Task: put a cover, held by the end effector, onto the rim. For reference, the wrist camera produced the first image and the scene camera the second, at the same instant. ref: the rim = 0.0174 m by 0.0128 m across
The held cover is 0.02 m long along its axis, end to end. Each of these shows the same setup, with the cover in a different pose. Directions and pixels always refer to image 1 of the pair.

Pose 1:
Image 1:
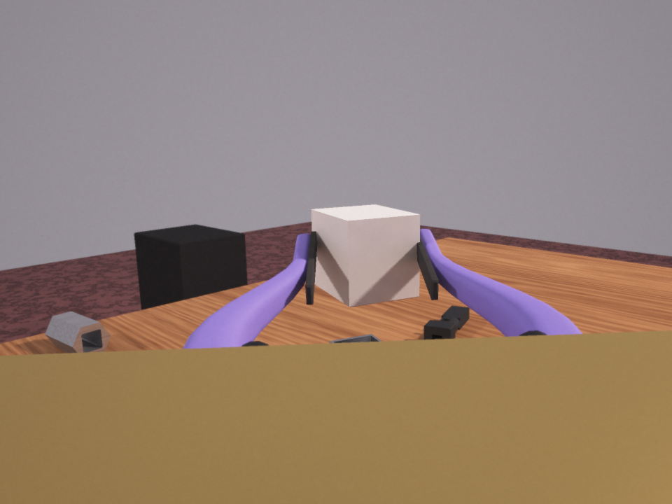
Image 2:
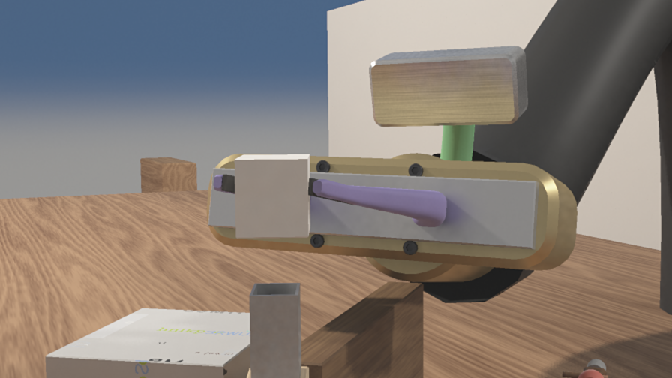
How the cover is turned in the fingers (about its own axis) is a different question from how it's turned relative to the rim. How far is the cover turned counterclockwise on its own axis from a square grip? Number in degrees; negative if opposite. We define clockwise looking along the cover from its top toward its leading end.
23.0

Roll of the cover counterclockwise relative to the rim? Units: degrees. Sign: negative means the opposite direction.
0.0

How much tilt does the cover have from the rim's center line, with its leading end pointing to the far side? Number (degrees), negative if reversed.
0.0

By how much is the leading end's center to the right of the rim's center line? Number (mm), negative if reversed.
-0.1

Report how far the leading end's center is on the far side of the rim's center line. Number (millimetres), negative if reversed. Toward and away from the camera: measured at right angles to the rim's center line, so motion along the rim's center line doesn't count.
0.0

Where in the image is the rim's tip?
(364, 348)

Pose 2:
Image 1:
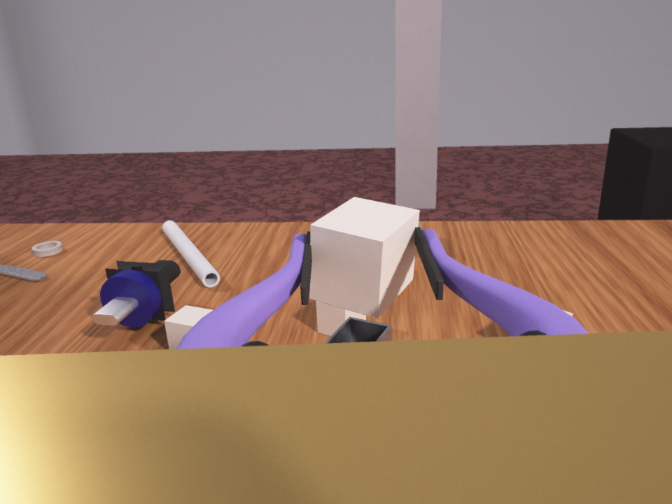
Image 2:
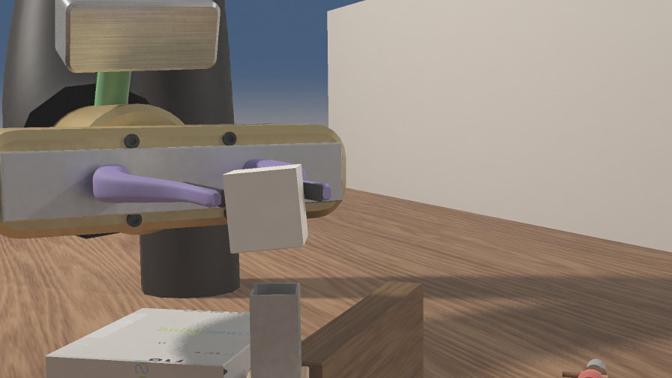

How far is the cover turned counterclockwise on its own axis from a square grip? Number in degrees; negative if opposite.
-28.7

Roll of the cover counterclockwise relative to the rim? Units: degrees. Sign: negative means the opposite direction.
-1.4

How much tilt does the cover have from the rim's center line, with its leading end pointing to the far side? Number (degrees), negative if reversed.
3.0

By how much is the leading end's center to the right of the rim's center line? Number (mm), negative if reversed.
1.9

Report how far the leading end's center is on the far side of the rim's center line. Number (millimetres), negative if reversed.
2.2

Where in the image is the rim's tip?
(357, 335)
